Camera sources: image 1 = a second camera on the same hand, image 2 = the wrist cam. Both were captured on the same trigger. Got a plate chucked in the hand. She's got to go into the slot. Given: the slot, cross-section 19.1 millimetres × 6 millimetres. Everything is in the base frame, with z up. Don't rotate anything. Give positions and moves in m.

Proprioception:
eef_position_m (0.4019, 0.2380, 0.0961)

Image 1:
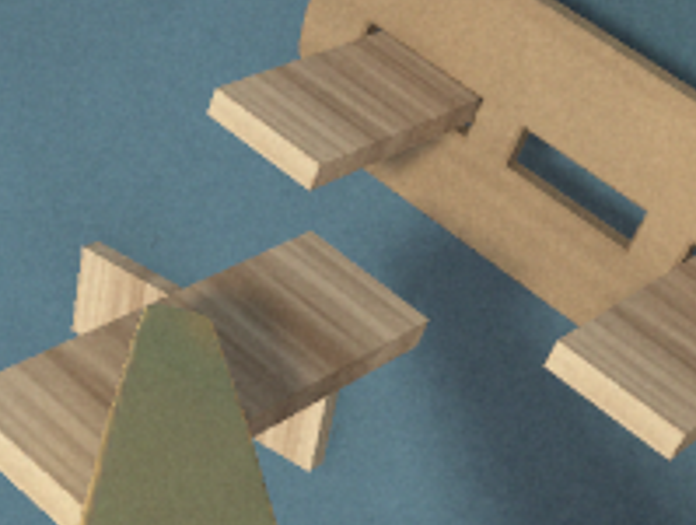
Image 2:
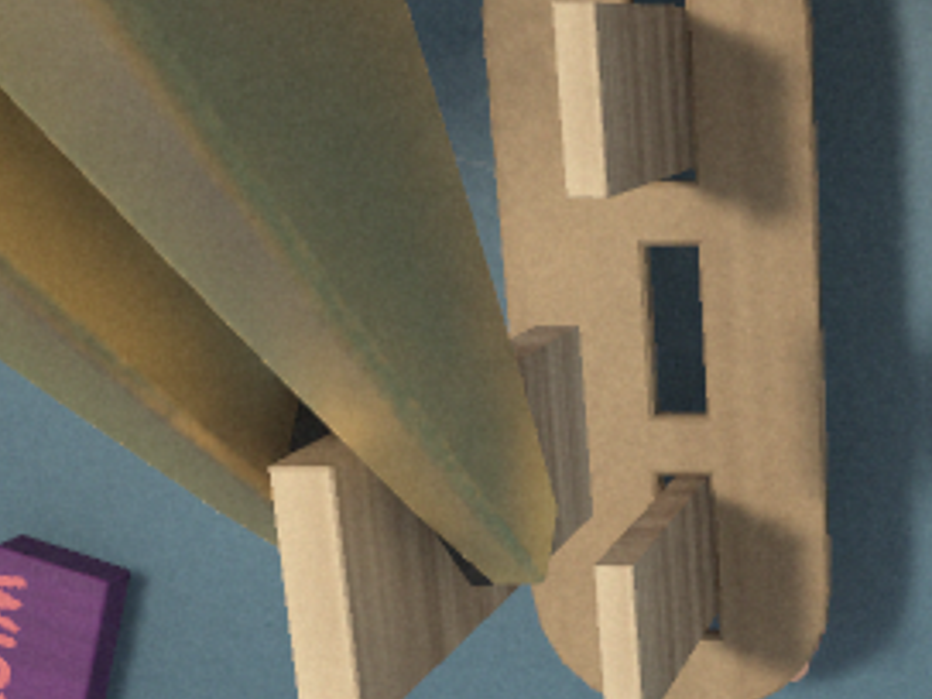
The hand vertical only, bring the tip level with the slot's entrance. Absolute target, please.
(0.4019, 0.2380, 0.0524)
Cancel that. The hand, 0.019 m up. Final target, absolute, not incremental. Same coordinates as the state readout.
(0.4019, 0.2380, 0.1151)
